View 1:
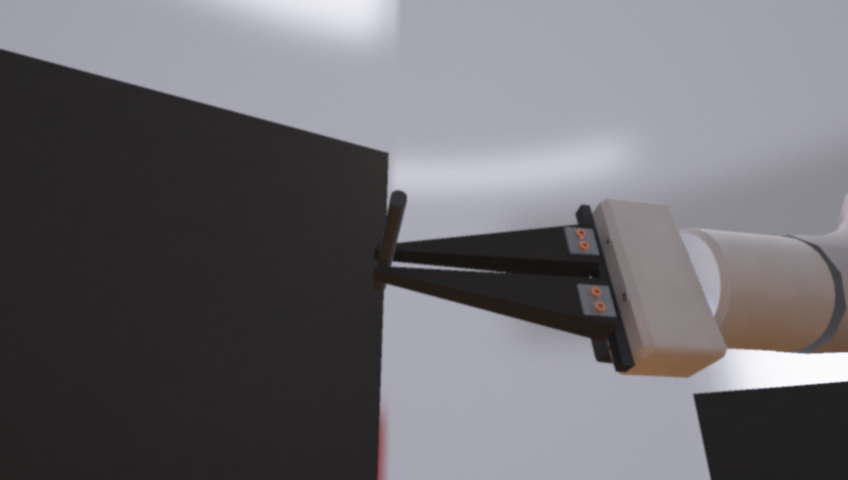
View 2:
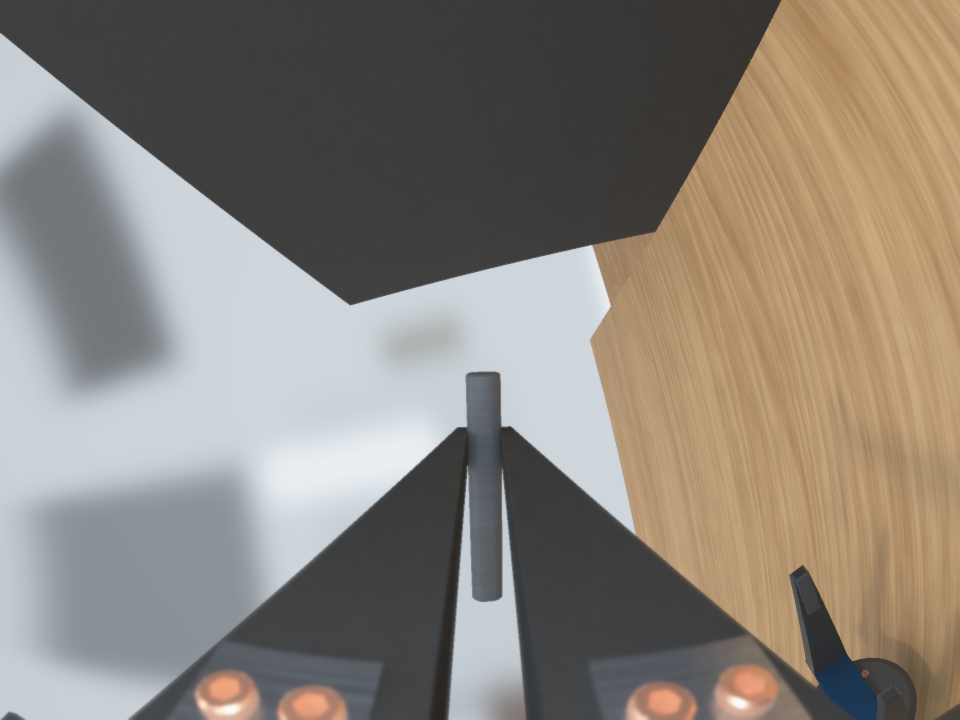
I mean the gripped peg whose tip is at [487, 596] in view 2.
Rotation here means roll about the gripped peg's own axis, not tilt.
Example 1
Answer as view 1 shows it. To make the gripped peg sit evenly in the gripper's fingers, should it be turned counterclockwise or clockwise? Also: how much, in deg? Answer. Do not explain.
5° counterclockwise

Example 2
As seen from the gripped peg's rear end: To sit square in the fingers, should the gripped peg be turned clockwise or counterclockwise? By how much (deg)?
5° clockwise
